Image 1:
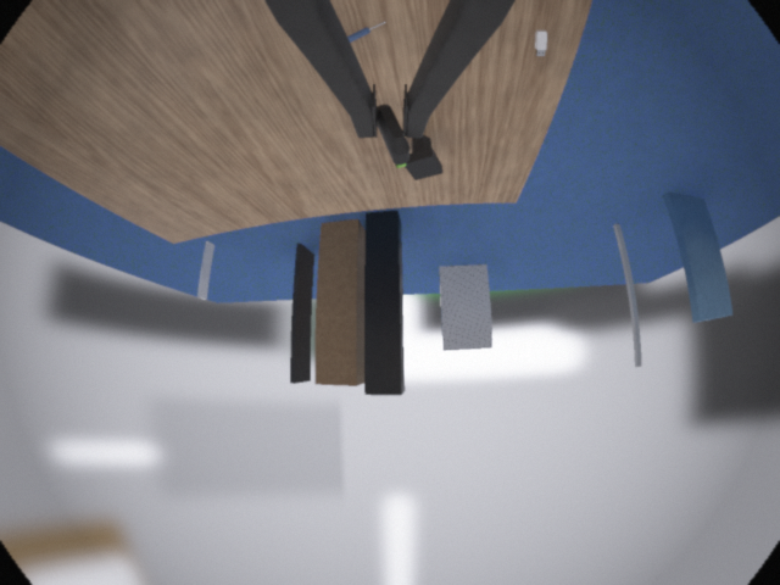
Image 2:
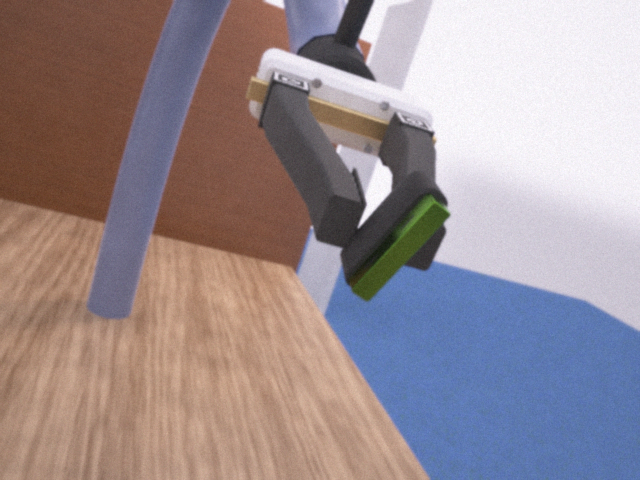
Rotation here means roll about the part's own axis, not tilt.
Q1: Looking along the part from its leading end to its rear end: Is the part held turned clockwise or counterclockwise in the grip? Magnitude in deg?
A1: Clockwise, 20°
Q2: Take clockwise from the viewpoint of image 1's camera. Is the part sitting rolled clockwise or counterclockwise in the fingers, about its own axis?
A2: Counterclockwise
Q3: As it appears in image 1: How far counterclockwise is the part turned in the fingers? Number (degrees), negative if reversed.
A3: 20
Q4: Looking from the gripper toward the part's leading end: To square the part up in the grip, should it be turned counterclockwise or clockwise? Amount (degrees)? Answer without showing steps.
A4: Clockwise, 20°
